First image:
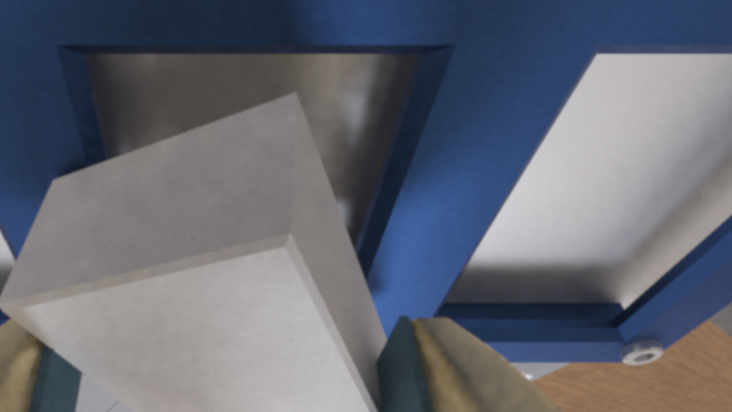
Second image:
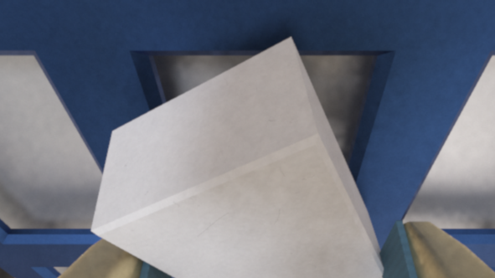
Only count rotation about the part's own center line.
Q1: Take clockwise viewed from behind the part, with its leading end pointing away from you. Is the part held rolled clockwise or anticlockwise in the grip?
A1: anticlockwise
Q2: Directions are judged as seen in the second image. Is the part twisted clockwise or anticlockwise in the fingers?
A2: anticlockwise
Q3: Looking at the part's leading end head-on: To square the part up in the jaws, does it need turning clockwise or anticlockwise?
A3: anticlockwise
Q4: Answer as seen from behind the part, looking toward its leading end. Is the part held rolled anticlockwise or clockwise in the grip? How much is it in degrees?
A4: anticlockwise, 26°
